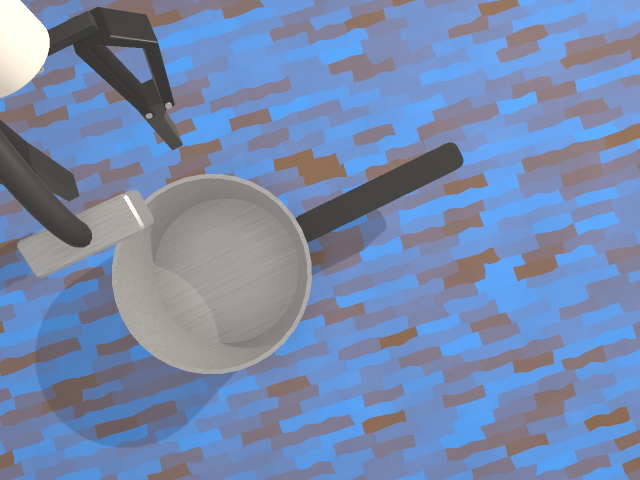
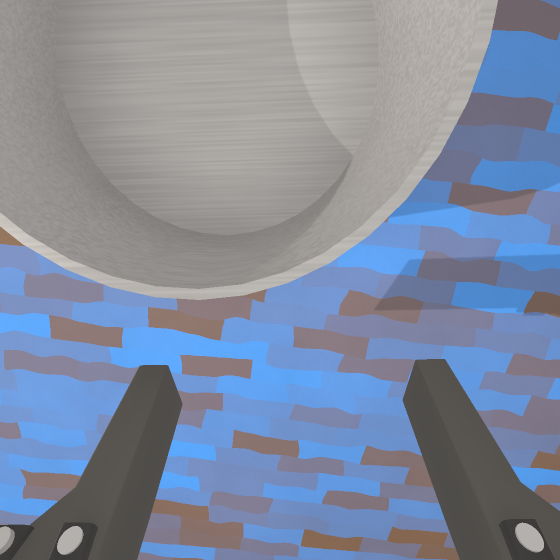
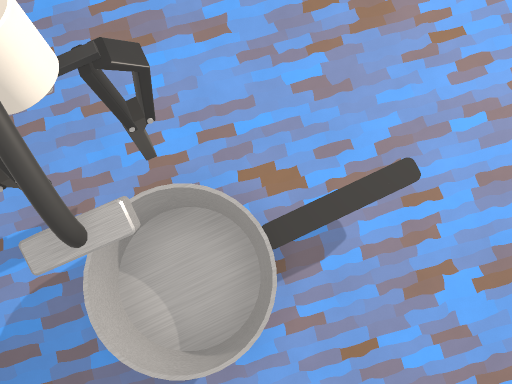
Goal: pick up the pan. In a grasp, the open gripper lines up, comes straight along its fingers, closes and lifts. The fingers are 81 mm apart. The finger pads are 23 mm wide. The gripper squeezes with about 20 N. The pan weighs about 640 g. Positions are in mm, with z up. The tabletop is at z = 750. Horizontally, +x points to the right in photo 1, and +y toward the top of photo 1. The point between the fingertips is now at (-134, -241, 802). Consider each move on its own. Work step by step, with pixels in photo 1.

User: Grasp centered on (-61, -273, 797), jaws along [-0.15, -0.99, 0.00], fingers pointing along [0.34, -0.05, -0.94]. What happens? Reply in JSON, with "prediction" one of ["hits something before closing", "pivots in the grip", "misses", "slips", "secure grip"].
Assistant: Open fingertips: (208, 253) and (223, 154)
Their height above the table: 47 mm
Way in: clear.
The fingers overlap it by 17 mm from their tips.
Width at the pads: 9 mm
Once gripped, the pads press on it about 10° from head-on.
Weight: about 640 g
Center of mass: (231, 266)
That's more twist than the pads can resist.
Answer: {"prediction": "pivots in the grip"}

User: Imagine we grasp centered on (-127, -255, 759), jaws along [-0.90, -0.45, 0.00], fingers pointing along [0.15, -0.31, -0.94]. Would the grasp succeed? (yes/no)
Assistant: Open fingertips: (110, 207) and (191, 167)
Their height above the table: 9 mm
Way in: clear.
Between the pads: nothing. They close 15 mm to the side of it.
Answer: no
